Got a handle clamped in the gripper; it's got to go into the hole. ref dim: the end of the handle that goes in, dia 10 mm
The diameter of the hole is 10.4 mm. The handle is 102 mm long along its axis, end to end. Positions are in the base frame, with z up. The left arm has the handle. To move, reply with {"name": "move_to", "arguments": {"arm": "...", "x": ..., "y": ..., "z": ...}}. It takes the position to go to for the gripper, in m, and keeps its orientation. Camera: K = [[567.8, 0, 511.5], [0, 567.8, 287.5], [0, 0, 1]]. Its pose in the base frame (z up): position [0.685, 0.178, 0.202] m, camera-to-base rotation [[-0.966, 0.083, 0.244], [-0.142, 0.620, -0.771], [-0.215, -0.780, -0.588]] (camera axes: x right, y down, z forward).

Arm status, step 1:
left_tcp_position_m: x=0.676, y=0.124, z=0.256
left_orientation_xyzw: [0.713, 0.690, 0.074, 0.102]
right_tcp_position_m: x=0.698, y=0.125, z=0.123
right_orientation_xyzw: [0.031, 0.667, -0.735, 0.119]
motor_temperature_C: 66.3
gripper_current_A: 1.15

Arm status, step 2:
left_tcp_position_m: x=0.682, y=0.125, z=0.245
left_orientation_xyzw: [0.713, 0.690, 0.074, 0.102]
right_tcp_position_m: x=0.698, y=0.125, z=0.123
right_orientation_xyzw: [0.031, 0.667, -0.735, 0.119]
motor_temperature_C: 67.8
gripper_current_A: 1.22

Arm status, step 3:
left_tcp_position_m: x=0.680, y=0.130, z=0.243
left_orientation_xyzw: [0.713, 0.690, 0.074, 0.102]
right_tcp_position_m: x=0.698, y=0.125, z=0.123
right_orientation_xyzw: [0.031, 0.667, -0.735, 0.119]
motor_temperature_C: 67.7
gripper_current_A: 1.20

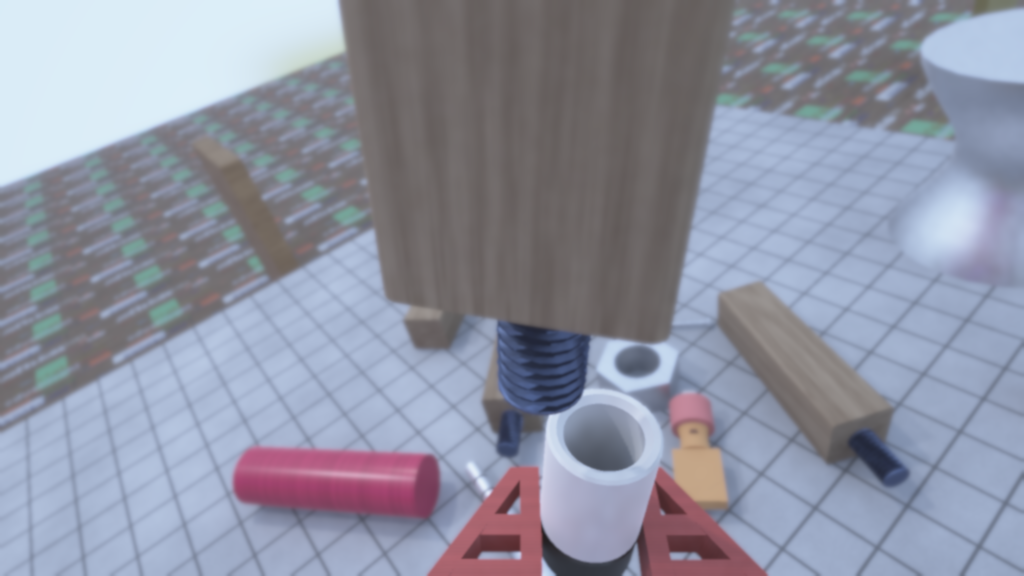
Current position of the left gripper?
x=0.680, y=0.130, z=0.243
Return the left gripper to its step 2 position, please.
{"name": "move_to", "arguments": {"arm": "left", "x": 0.682, "y": 0.125, "z": 0.245}}
